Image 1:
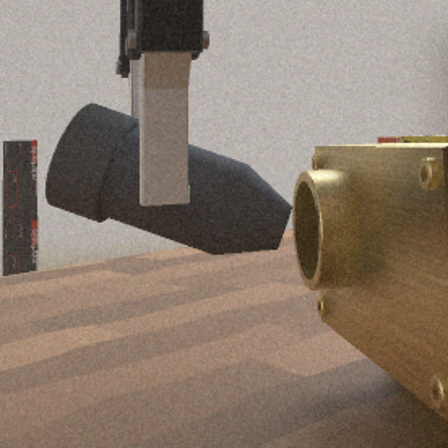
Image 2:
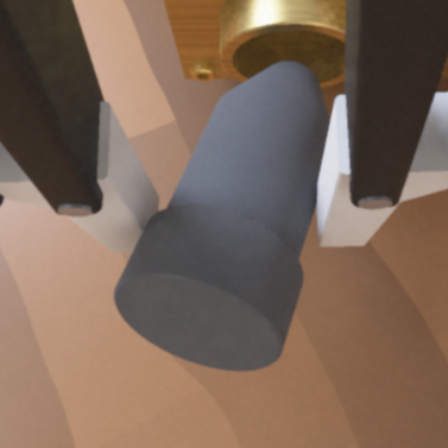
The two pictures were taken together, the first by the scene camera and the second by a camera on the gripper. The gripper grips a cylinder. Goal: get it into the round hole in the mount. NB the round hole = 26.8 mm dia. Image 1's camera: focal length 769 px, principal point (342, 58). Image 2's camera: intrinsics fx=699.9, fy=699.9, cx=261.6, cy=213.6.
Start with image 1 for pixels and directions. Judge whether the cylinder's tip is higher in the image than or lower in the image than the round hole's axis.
higher
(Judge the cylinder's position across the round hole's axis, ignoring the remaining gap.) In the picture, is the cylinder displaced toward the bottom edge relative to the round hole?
No
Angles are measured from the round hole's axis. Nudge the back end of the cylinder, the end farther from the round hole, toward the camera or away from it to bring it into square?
Toward the camera
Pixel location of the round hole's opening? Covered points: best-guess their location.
(305, 229)
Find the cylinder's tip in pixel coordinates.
(285, 228)
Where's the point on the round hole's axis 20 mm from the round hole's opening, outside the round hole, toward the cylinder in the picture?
(233, 235)
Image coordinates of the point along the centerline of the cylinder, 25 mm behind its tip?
(199, 197)
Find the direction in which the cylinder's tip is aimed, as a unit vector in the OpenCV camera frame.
[0.95, 0.32, -0.03]
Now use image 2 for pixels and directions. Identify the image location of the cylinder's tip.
(292, 83)
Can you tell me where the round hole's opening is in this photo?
(292, 61)
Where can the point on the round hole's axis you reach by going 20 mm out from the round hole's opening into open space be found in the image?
(293, 145)
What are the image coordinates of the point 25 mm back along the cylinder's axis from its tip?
(260, 165)
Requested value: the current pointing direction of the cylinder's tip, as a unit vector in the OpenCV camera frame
[0.28, -0.76, 0.58]
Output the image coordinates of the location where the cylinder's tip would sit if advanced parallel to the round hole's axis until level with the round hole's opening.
(292, 58)
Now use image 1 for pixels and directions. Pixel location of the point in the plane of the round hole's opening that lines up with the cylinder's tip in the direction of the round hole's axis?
(305, 226)
